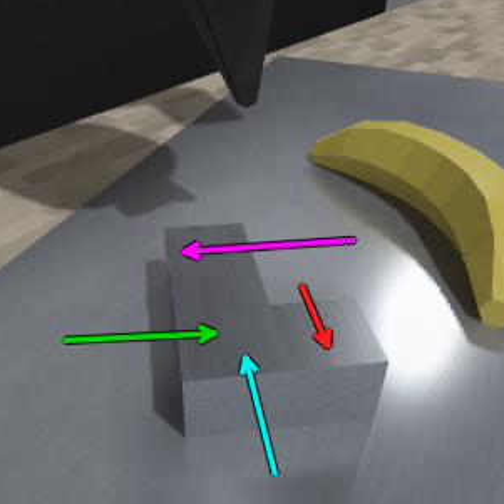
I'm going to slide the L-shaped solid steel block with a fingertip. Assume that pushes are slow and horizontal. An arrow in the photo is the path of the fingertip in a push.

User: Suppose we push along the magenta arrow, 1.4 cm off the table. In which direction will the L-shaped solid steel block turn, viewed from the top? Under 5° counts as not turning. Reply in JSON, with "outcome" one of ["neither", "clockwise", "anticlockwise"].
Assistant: {"outcome": "anticlockwise"}
